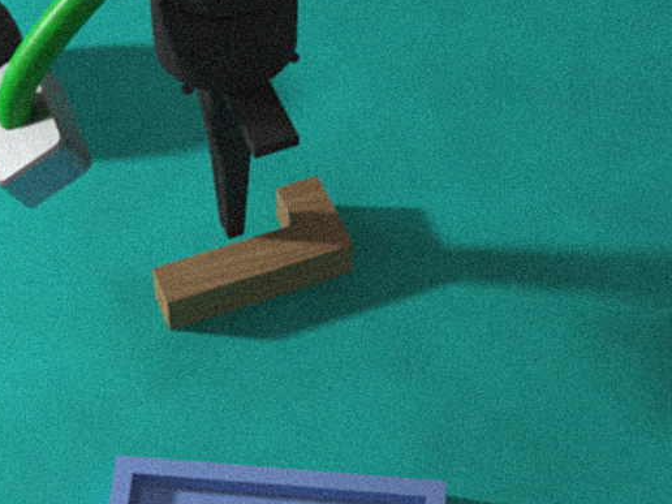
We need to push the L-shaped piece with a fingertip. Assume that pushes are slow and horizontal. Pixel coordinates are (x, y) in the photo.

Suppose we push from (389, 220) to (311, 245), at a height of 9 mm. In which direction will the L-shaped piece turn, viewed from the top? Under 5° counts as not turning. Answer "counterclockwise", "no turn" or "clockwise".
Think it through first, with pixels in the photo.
In the photo, it goes mostly left.
The center of mass is at (264, 258).
The push's line passes through the center of mass.
Pushing left, through the center of mass, slides it with almost no turn.
Answer: no turn
